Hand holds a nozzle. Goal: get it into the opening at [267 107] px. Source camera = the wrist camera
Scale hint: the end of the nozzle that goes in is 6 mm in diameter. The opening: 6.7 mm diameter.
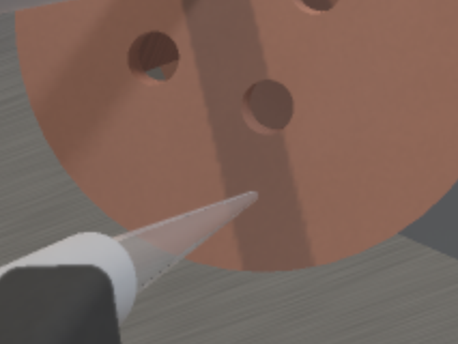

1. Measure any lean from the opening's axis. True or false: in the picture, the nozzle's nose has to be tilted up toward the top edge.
True
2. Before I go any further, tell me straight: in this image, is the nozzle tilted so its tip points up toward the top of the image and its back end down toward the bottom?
No
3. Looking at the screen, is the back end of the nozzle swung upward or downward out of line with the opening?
upward
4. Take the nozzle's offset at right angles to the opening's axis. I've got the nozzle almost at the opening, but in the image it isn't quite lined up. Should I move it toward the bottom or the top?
top
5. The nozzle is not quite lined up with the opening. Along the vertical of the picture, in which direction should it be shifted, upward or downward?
Upward
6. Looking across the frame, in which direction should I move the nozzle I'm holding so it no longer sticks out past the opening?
To the left.
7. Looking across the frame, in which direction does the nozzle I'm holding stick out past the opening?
To the right.
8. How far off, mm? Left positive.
-0.8 mm
